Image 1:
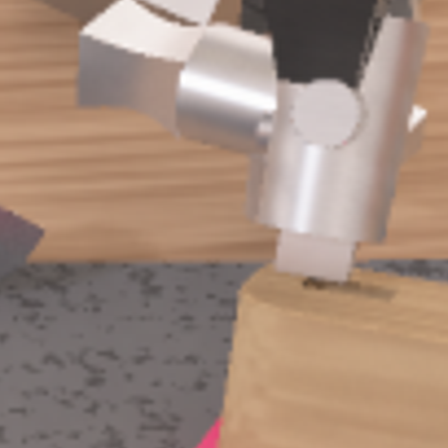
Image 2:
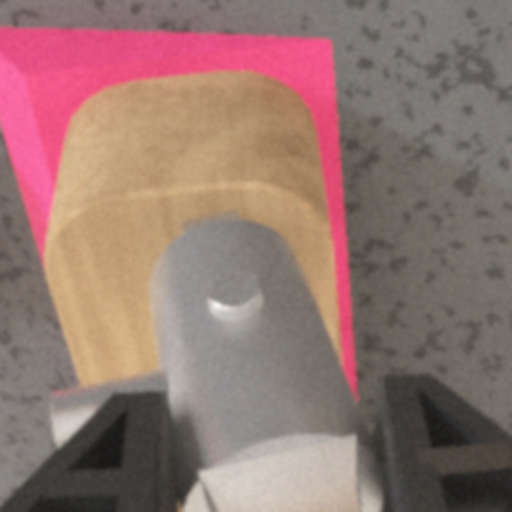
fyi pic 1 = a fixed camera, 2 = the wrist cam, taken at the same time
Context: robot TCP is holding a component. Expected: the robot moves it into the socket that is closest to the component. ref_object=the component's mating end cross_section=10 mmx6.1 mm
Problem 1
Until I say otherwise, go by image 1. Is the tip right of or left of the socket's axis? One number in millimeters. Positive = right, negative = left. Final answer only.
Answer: -5.2

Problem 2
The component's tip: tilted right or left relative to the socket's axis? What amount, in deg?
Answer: left, 1°

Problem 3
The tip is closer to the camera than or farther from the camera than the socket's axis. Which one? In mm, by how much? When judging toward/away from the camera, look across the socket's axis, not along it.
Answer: farther, 0.6 mm

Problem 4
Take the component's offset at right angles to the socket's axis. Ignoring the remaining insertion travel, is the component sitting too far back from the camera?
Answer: Yes.

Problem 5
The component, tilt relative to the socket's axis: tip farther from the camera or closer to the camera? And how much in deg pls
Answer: closer, 9°

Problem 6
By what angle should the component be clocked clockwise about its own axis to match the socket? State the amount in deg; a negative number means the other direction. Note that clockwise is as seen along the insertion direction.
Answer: 1

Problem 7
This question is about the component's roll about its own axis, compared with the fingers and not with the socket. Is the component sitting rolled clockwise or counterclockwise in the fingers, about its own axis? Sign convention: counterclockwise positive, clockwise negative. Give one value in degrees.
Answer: 4

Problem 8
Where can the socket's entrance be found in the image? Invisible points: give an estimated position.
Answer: [349, 287]

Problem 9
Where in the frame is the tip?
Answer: [312, 276]

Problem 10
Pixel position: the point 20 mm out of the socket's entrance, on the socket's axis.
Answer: [373, 139]

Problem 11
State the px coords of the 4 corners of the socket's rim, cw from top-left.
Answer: [312, 274], [394, 288], [387, 300], [303, 285]

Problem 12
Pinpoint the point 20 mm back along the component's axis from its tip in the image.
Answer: [339, 126]

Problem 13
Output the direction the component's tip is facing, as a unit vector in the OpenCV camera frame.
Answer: [-0.16, 0.96, 0.25]

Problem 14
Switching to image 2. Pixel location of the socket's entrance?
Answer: [222, 280]

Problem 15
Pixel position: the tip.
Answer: [216, 249]

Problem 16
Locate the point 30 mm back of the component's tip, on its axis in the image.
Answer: [274, 463]

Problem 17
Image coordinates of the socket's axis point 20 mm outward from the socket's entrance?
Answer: [224, 417]

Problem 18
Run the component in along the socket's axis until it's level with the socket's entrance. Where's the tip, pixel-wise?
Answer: [216, 245]

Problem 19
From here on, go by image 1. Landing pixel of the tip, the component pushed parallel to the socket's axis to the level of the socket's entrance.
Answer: [311, 280]
